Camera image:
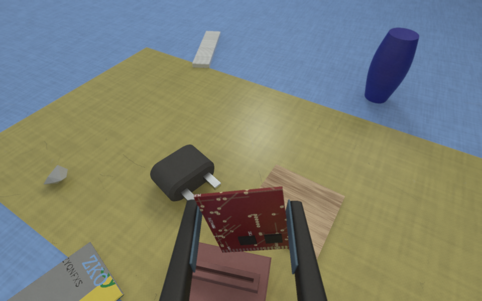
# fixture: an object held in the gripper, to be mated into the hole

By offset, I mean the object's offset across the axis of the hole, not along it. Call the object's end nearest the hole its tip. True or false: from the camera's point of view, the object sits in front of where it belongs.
False
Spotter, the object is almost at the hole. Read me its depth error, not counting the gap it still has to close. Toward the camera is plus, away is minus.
-9.1 mm
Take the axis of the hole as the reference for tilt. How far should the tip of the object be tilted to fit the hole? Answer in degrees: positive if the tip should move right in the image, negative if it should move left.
-10°
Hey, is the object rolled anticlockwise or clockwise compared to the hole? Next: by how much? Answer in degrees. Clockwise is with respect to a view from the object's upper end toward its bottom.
Anticlockwise, 11°
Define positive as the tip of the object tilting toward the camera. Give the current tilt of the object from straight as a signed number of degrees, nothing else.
4
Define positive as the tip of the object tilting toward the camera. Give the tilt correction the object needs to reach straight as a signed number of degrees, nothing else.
-4
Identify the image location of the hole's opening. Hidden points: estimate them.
(219, 273)
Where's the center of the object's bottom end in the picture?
(255, 249)
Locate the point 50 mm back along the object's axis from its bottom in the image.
(239, 199)
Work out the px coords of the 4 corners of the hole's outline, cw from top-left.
(187, 263), (254, 278), (253, 283), (185, 267)
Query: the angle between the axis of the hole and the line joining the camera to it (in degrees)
18°
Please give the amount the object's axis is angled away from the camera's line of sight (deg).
26°
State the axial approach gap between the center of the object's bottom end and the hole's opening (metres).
0.0091 m
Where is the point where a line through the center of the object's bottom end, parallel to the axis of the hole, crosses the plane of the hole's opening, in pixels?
(255, 255)
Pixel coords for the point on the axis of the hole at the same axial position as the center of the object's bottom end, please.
(218, 267)
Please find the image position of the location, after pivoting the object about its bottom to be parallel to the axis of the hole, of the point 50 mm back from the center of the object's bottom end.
(259, 204)
